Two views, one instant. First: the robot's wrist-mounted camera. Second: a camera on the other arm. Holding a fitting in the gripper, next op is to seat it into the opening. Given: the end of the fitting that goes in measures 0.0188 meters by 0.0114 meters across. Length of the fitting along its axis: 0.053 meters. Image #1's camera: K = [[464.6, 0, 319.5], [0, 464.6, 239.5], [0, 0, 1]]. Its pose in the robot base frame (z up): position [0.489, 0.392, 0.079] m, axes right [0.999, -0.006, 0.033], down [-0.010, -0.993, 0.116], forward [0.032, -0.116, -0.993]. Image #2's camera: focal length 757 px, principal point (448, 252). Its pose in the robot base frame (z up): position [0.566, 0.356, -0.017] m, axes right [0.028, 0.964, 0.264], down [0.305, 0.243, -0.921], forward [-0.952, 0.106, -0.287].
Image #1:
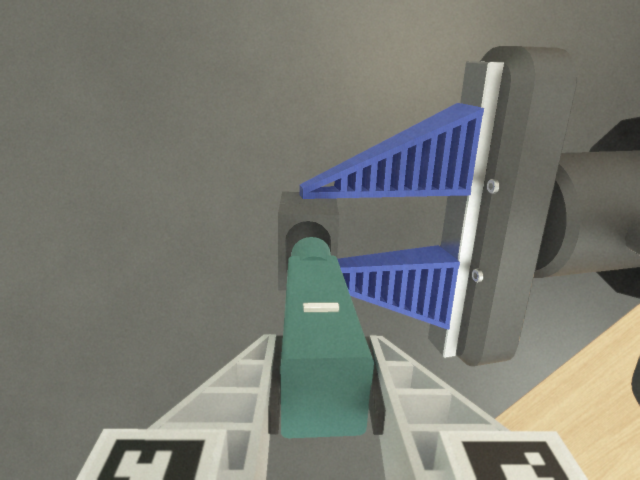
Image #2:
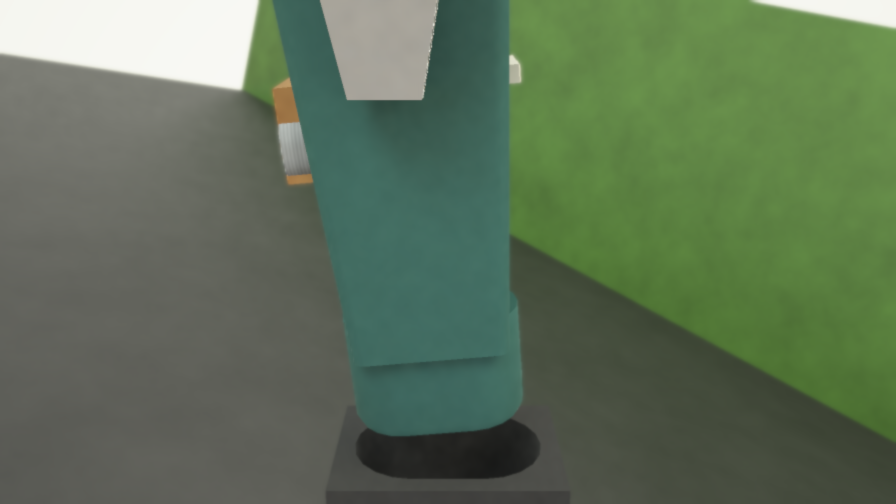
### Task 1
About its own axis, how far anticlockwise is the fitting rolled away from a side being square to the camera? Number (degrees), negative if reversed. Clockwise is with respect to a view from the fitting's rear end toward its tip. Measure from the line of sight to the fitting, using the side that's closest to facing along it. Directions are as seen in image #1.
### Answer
-7
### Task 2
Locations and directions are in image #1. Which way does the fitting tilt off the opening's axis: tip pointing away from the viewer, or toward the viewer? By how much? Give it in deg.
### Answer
Toward, 5 deg
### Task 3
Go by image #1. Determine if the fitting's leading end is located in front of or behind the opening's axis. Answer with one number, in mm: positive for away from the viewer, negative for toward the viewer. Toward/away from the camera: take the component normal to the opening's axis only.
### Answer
+0.9
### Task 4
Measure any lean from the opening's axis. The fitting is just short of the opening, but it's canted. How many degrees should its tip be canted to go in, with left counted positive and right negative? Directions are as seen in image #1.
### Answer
-3°
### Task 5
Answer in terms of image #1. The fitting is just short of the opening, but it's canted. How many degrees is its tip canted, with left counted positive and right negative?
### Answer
+3°
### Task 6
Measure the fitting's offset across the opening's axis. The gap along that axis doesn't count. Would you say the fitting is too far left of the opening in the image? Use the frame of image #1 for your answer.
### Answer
No
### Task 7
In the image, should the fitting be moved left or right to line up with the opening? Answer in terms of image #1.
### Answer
Left
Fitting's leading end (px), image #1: (310, 263)
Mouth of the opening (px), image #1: (307, 253)
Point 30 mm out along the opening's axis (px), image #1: (307, 302)
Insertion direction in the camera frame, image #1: [-0.02, -0.37, 0.93]
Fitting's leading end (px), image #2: (440, 405)
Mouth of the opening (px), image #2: (447, 443)
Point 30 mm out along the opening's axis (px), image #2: (447, 191)
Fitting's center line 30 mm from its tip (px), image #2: (412, 145)
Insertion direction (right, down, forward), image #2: [0.00, 0.96, 0.30]
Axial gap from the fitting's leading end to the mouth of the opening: 5.3 mm
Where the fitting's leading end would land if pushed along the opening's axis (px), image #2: (440, 447)
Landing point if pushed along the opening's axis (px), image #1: (310, 256)
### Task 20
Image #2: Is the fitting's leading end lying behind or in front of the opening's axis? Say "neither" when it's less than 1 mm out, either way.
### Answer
neither
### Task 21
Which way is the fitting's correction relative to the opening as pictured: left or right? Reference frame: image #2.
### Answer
Right
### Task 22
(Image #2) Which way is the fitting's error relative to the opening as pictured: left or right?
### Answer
Left
